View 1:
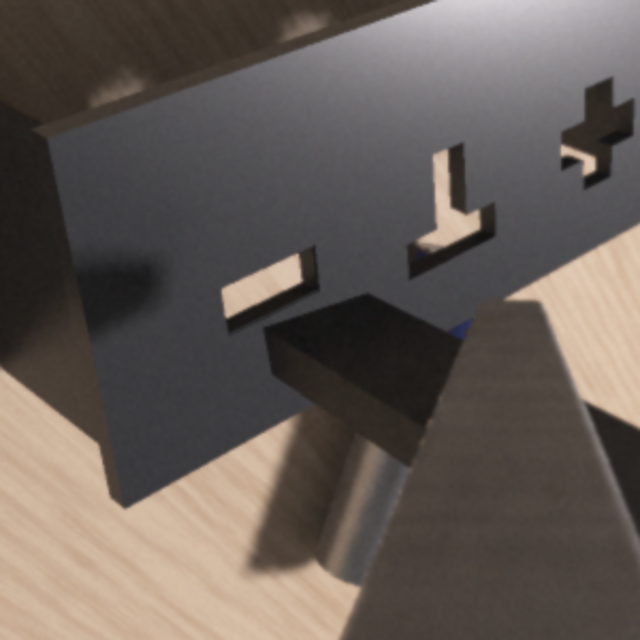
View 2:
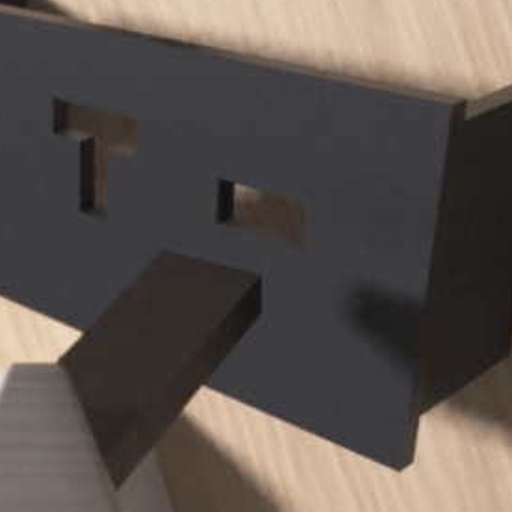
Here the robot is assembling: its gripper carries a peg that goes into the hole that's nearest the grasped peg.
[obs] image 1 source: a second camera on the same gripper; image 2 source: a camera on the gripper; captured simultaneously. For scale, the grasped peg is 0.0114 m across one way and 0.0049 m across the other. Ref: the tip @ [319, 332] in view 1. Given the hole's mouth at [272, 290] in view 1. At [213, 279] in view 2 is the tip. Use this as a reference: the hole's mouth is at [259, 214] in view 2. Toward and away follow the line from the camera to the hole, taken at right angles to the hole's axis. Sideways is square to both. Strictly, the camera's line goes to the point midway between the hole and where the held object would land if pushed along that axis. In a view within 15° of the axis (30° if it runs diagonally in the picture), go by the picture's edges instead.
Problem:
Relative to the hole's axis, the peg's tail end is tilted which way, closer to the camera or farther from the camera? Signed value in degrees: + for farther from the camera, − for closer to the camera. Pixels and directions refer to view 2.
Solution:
-2
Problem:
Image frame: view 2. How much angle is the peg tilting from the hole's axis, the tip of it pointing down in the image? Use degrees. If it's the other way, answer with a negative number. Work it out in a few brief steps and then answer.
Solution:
Tip at [213, 279]
20 mm back along its center line: [115, 390]
If it were straight, that would be at [80, 341]
The difference has a component of 58.2 px down in the image
At about 10.46 px/mm, that's 58.2 / 10.46 = 5.6 mm
Its tail end leans asin(5.6 / 20) = 16° that way, so its tip points up in the image
Answer: -16
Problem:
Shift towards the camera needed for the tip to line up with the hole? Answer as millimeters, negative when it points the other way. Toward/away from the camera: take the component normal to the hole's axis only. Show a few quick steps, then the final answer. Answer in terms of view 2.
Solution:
View 2: tip at [213, 279], hole at [259, 214]
View 1: tip at [319, 332], hole at [272, 290]
Let g be the gap along the axis, d the offset away from view 2's camera, and s the offset downward in view 2
s ≈ 4.4 mm
In view 2 it looks 7.0 mm out along the axis: 0.65 g + 0.76 d - 0.02 s = 7.0
In view 1 it looks 1.3 mm across the axis (down is positive): -0.99 d - 0.15 s = 1.3
Solving: g = 13.2 mm, d = -2.0 mm
Answer: -2.0
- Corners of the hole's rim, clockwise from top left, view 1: [223, 289], [313, 247], [318, 290], [229, 334]
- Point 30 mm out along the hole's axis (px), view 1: [470, 403]
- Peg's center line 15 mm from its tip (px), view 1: [393, 375]
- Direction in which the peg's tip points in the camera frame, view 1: [-0.54, -0.22, 0.81]
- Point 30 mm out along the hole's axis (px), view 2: [73, 295]
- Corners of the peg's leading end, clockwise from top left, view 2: [165, 248], [262, 273], [262, 311], [167, 285]
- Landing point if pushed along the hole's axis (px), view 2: [288, 244]
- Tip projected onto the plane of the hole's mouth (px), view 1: [237, 285]
